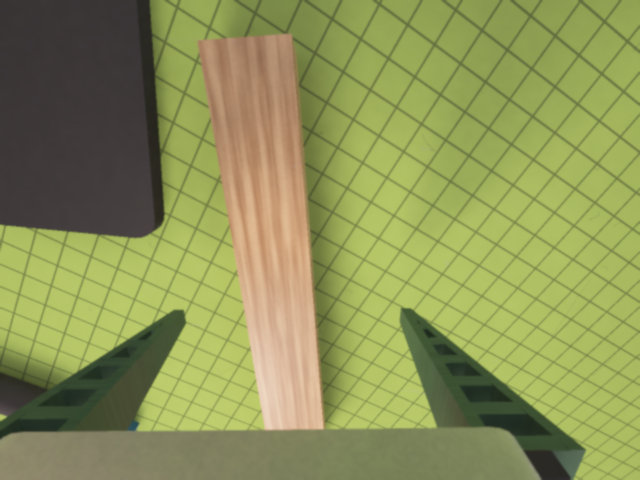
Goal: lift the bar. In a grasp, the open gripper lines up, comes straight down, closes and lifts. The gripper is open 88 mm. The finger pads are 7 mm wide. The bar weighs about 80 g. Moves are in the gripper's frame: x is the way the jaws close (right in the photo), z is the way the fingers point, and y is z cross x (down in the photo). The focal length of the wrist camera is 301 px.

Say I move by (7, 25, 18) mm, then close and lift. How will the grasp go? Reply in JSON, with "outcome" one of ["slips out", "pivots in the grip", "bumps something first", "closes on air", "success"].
{"outcome": "success"}

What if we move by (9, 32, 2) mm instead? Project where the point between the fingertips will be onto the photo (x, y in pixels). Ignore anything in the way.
(314, 372)

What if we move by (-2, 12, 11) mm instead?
(292, 324)

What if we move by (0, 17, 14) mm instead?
(296, 329)
